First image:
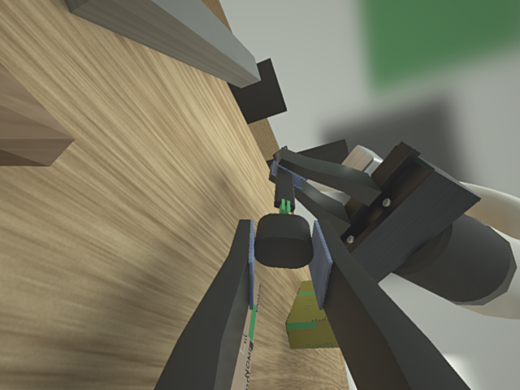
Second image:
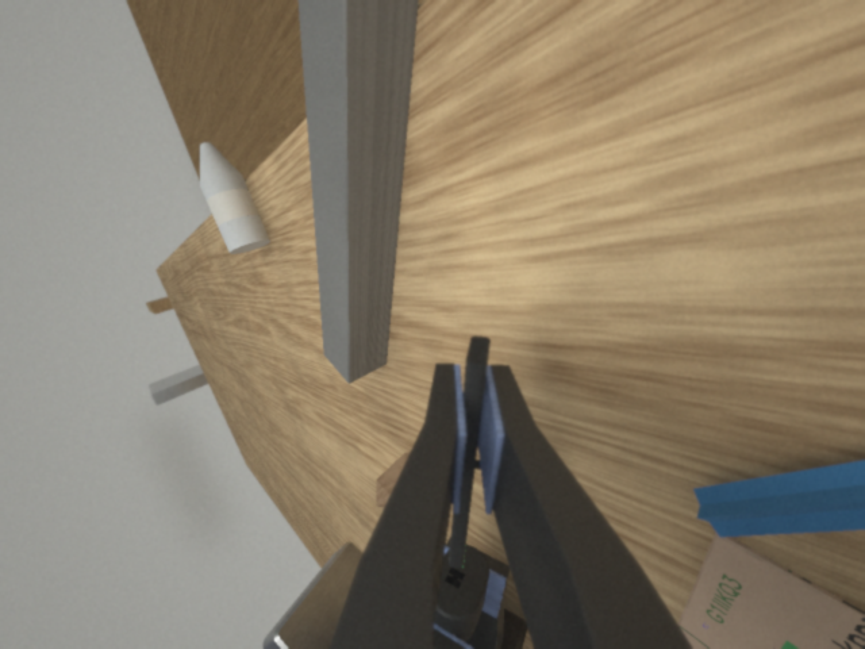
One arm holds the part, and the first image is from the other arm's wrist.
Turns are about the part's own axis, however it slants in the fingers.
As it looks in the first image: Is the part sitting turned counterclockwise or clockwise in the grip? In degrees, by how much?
counterclockwise, 11.0°
